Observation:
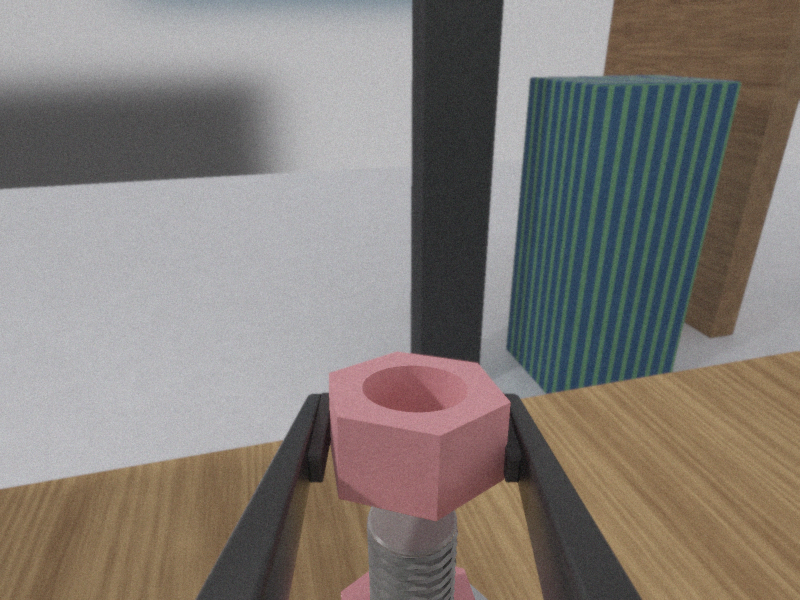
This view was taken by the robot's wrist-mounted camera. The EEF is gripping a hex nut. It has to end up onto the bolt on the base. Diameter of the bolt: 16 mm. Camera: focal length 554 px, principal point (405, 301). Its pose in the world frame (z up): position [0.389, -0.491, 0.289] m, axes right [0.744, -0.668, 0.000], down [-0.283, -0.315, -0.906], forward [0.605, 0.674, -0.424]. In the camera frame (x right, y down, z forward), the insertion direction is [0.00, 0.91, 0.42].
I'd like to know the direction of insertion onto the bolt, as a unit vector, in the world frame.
[0.00, 0.00, -1.00]

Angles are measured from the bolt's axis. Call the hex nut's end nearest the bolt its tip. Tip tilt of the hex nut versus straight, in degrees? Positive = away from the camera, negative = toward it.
-8°

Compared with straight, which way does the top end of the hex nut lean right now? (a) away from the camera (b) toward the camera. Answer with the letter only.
a

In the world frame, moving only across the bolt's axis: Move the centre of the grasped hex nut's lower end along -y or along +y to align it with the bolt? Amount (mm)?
+y, 0.1 mm

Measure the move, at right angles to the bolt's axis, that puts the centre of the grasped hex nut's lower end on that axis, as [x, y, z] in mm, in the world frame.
[0.1, 0.1, 0.0]

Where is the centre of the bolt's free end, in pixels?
(412, 516)

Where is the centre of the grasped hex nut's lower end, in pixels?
(412, 462)

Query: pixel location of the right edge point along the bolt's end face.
(454, 516)

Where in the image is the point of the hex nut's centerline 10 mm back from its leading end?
(414, 407)

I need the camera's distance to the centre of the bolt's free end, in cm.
10.2 cm

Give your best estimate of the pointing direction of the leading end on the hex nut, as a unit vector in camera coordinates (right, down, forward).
[-0.02, 0.96, 0.29]

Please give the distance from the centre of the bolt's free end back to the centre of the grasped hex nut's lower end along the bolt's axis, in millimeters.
11.8 mm

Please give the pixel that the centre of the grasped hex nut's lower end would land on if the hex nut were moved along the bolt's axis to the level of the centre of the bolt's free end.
(412, 516)
